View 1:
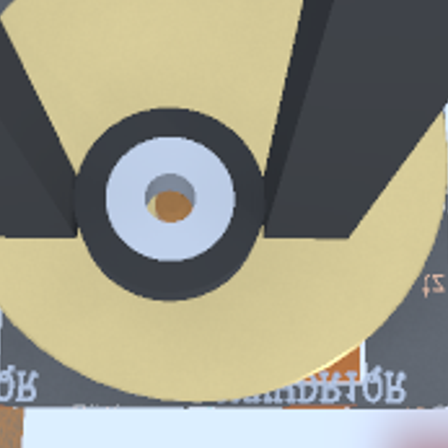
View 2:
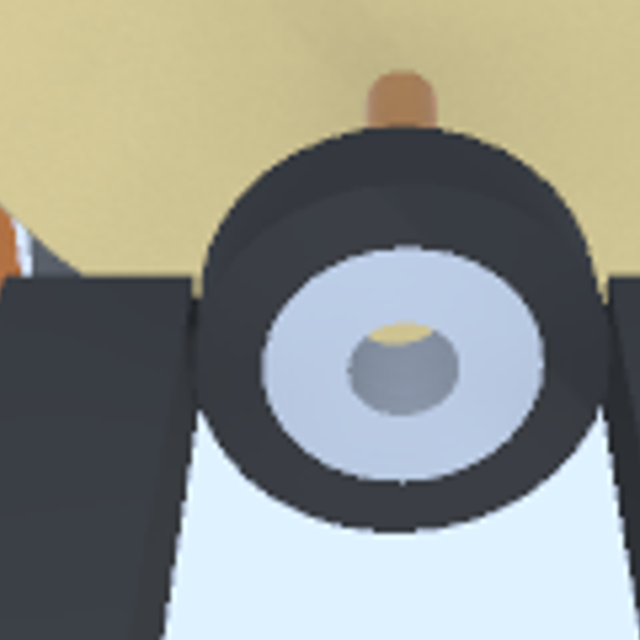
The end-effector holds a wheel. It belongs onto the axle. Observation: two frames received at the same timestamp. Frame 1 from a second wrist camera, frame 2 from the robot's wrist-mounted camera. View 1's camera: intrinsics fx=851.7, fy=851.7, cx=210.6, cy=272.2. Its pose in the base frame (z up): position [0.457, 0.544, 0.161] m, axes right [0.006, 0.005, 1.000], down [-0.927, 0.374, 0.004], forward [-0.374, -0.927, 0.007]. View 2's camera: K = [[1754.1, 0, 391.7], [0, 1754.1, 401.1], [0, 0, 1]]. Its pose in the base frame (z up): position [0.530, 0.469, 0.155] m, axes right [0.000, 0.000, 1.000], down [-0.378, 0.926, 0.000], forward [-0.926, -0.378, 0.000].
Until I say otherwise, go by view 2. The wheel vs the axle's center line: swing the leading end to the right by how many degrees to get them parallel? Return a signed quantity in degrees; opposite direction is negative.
3

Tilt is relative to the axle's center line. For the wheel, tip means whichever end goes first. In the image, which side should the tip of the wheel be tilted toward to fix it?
Right

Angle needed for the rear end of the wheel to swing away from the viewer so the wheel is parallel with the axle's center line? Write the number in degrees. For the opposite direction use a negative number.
0

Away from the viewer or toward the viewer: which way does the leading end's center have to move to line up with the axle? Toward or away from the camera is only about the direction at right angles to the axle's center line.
toward

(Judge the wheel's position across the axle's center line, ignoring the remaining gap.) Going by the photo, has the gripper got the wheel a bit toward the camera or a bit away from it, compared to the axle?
A bit away from the camera, 2.2 mm.
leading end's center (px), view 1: (170, 213)
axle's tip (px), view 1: (173, 201)
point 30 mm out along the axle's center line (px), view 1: (164, 137)
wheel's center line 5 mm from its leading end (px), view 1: (170, 205)
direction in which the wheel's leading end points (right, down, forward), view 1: [-0.05, 0.19, 0.98]
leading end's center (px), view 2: (397, 300)
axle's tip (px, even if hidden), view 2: (403, 268)
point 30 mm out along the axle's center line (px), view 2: (406, 532)
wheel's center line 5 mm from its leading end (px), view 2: (400, 337)
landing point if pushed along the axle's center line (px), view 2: (397, 294)
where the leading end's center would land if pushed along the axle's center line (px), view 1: (170, 215)

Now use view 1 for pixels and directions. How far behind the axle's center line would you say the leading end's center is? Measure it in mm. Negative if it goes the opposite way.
-2.1
